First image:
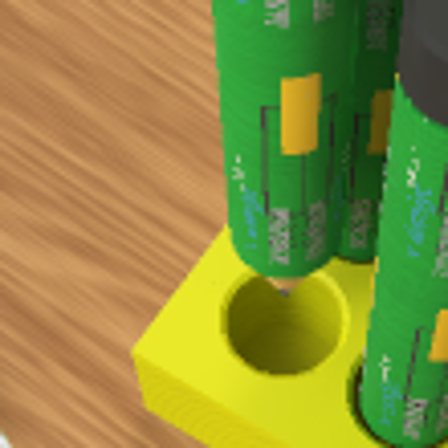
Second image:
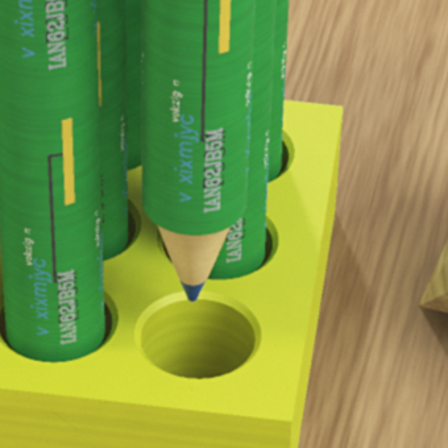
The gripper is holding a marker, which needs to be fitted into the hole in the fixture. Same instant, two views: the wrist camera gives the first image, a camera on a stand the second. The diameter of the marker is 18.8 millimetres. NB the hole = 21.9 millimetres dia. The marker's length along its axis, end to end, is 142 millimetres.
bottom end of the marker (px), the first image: (286, 290)
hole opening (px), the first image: (284, 318)
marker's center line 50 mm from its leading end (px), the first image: (286, 145)
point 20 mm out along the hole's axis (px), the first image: (284, 269)
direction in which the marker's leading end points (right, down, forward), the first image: [-0.05, 0.49, 0.87]
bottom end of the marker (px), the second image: (192, 298)
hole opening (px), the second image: (198, 334)
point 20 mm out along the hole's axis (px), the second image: (199, 255)
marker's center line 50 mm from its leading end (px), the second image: (197, 82)
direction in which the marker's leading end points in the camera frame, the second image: [-0.04, 0.67, 0.74]
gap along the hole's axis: 9.4 mm
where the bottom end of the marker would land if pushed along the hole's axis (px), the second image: (191, 334)
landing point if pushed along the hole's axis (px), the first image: (286, 312)
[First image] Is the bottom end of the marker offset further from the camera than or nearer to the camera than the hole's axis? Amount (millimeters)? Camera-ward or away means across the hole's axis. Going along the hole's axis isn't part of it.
further, 1.1 mm
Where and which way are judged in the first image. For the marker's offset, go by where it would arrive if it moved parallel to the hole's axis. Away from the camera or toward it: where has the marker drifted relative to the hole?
Away from it
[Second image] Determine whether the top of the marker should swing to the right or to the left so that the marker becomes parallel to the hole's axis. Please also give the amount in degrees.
0°
